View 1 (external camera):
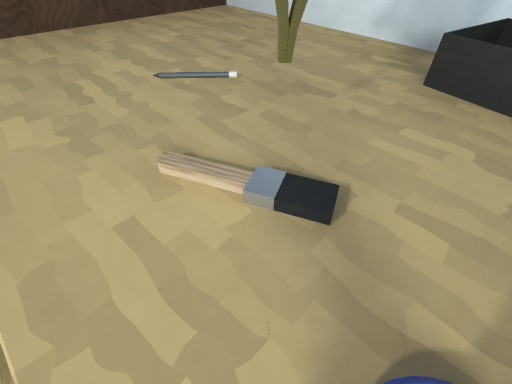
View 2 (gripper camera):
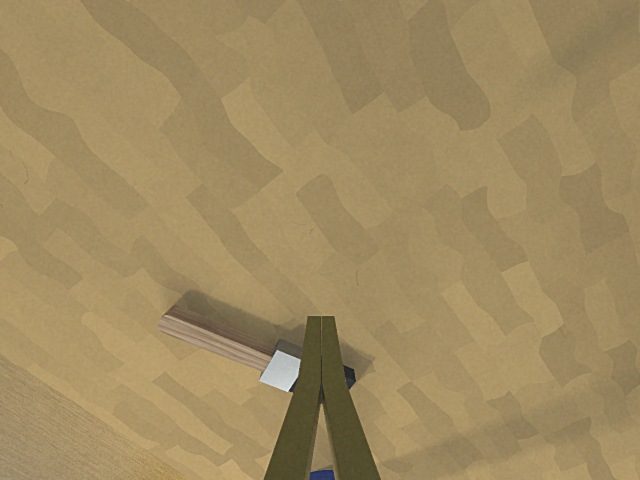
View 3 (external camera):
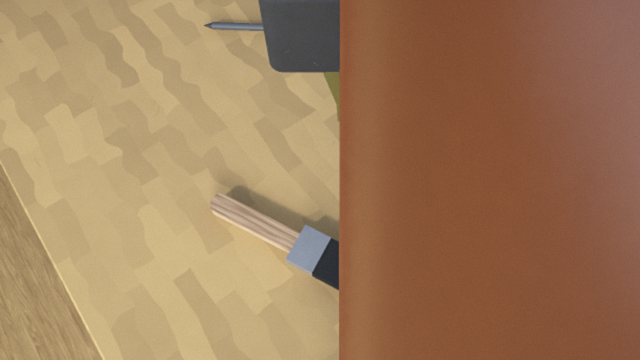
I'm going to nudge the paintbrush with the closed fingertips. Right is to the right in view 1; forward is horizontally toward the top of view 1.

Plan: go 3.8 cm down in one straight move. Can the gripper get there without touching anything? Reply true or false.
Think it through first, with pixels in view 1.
Path of the gripper's tip: [284, 60] to [280, 100]
Height above the table: 7.6 cm to 3.8 cm
Nothing is in the way.
Answer: true
